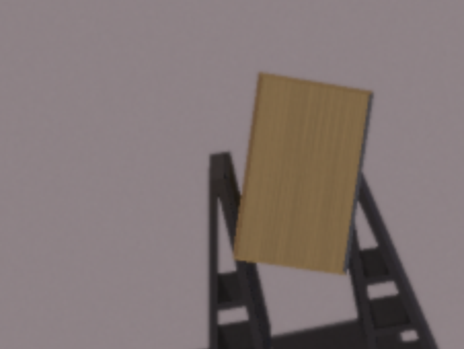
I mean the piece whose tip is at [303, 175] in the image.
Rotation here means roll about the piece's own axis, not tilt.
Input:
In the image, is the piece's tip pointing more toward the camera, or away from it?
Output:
toward
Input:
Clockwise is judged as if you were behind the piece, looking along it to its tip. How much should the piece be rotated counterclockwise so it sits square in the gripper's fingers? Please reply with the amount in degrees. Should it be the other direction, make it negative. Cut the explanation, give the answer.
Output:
-18.5
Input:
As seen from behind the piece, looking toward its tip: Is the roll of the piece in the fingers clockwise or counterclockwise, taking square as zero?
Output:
counterclockwise
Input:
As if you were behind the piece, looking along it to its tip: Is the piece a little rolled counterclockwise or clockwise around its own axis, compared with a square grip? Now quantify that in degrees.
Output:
counterclockwise, 18.5°
